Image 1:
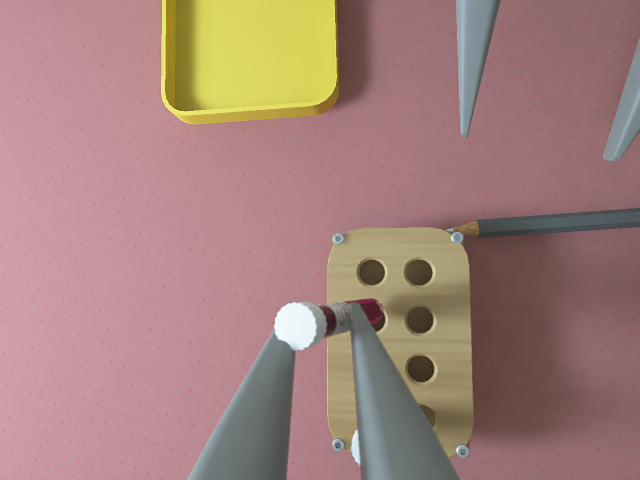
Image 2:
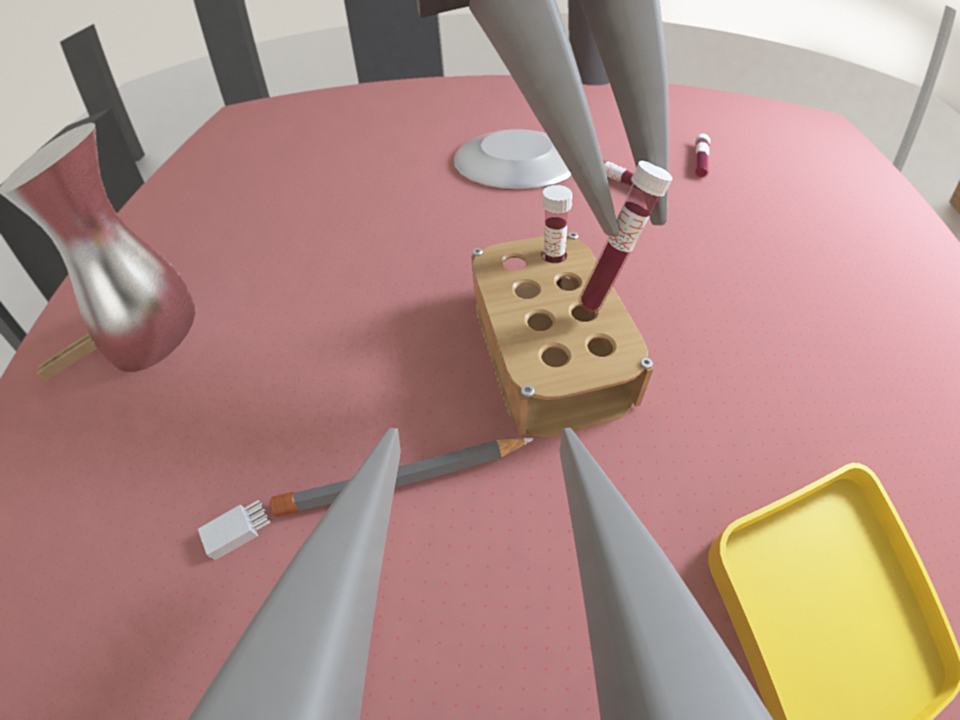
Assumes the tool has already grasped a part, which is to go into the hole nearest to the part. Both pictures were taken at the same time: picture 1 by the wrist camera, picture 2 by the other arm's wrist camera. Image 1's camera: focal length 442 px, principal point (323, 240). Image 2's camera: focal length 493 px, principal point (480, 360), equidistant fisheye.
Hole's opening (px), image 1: (372, 319)
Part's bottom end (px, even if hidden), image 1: (371, 310)
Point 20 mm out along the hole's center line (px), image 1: (371, 323)
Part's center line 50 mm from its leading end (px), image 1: (325, 320)
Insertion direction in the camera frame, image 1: [0.13, 0.10, 0.99]
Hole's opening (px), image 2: (583, 311)
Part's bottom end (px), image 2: (589, 304)
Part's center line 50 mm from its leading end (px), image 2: (633, 216)
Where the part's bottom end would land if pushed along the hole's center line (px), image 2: (587, 317)
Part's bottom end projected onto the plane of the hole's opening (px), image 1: (372, 309)
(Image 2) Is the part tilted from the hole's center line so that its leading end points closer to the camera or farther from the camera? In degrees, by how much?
Closer, 9°
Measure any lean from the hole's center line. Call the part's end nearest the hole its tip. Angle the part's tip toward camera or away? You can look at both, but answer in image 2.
away
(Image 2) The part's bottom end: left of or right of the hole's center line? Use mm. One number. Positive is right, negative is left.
2.2
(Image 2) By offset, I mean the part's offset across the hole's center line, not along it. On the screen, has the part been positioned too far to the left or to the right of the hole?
It has been positioned too far to the right.
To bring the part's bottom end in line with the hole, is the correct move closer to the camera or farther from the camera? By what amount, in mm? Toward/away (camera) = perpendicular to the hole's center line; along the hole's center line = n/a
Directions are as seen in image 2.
Farther, 4.2 mm
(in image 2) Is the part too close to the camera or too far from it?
Too close
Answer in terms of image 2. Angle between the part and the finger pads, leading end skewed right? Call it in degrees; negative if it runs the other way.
-25
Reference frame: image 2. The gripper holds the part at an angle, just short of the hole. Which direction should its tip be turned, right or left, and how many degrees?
Right, 15 degrees
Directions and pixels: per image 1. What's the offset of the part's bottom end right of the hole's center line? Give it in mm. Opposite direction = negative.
0.0
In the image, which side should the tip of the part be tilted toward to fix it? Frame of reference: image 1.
Left
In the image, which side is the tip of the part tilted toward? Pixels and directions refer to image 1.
Right
